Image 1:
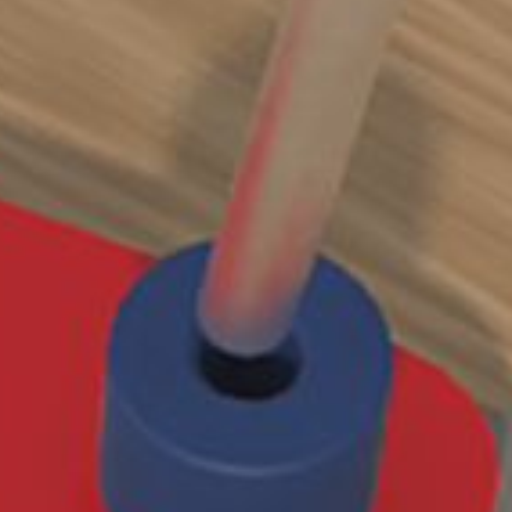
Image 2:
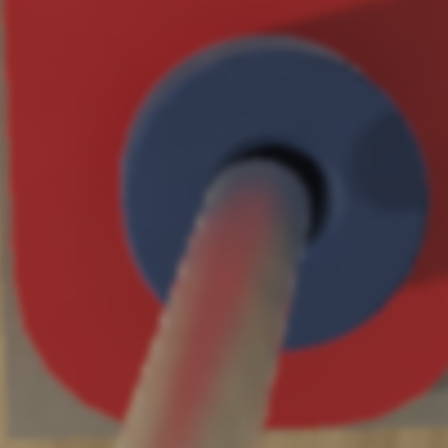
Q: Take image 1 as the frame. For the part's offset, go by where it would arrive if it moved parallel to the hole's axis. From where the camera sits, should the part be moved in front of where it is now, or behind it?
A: behind
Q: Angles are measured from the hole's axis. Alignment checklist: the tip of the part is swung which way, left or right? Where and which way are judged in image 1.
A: left
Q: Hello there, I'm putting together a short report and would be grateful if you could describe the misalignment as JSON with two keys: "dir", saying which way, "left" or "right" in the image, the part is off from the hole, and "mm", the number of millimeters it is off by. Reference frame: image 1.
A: {"dir": "left", "mm": 1}
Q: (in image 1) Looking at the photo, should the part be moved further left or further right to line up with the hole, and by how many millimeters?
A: Further right, 1 mm
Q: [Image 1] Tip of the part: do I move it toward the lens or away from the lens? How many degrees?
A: Toward the lens, 9°
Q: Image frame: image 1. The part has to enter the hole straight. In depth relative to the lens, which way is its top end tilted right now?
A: Toward the lens
